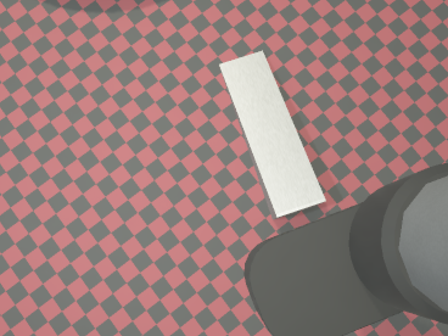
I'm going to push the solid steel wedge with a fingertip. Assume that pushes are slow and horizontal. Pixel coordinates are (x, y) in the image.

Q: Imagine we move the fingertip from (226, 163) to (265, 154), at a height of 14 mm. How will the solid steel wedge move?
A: It slides along with almost no turn.
